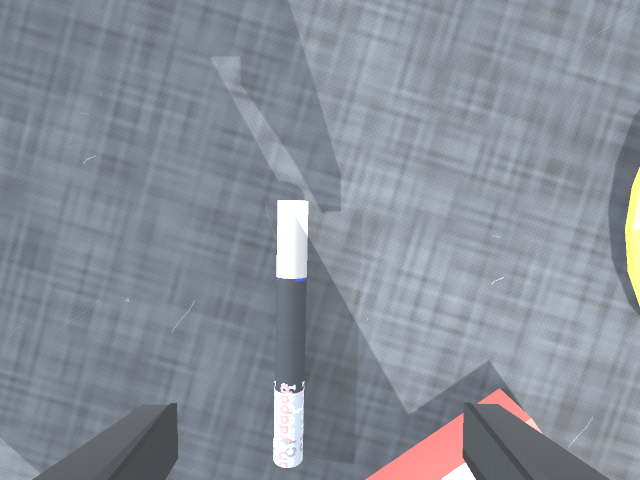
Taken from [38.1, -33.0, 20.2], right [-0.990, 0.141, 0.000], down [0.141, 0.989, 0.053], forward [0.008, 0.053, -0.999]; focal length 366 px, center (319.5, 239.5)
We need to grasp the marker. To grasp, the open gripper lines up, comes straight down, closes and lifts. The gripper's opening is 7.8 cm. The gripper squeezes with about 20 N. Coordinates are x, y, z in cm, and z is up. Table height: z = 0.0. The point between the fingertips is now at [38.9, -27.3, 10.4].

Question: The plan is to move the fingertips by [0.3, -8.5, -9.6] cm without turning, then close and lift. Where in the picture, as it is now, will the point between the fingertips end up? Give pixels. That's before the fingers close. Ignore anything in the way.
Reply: [290, 169]

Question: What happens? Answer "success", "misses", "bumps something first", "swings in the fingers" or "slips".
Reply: misses
